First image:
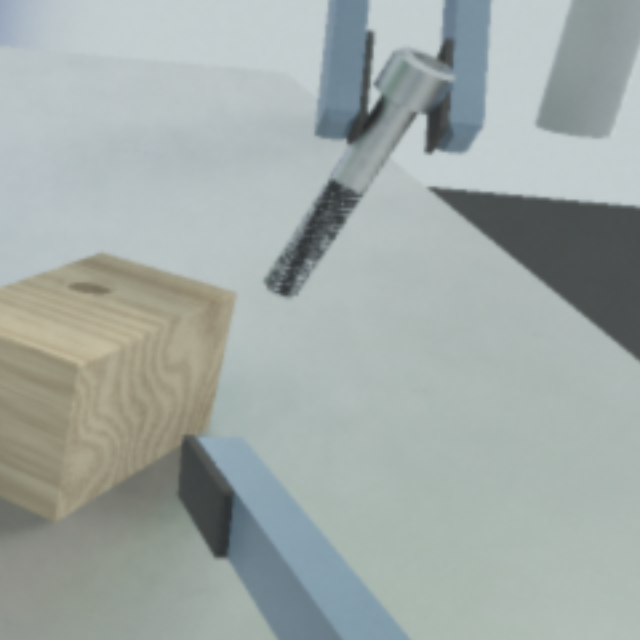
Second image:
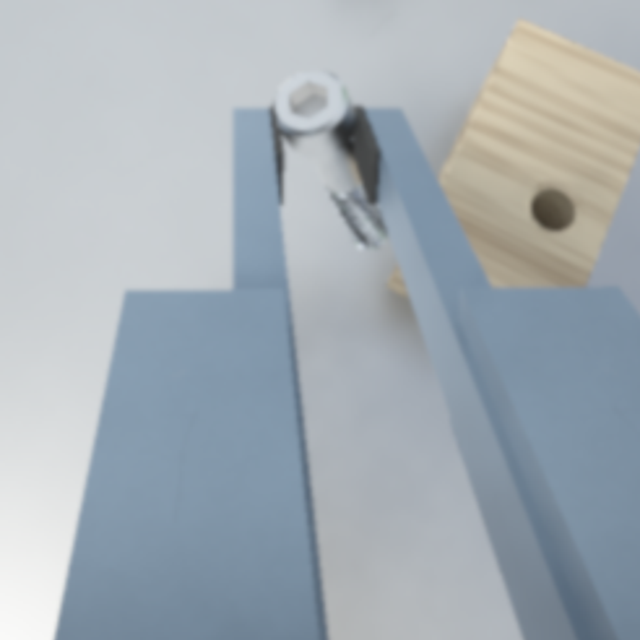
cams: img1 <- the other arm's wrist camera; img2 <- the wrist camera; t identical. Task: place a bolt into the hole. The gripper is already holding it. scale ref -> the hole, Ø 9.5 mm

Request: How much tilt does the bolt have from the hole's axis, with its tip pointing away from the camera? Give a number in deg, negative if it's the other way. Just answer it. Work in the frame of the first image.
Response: 7
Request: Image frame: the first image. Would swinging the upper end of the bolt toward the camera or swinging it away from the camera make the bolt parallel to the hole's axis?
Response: Away
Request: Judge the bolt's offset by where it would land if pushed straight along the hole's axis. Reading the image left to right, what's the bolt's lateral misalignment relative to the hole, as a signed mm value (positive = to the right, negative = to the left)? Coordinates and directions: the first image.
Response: +39 mm
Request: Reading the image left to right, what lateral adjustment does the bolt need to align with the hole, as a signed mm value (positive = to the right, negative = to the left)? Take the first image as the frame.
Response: -39 mm
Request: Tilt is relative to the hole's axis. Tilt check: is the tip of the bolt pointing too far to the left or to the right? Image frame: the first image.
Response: left
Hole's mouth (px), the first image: (89, 284)
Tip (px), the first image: (279, 289)
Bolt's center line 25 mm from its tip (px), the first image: (345, 187)
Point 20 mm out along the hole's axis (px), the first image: (103, 191)
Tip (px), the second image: (370, 232)
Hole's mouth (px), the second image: (555, 208)
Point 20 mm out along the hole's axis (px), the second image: (588, 175)
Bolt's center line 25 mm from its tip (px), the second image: (344, 177)
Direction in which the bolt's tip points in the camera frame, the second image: [0.30, 0.52, 0.80]
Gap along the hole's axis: 0.3 cm
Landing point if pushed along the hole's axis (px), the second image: (369, 236)
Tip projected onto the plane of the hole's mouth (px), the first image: (276, 301)
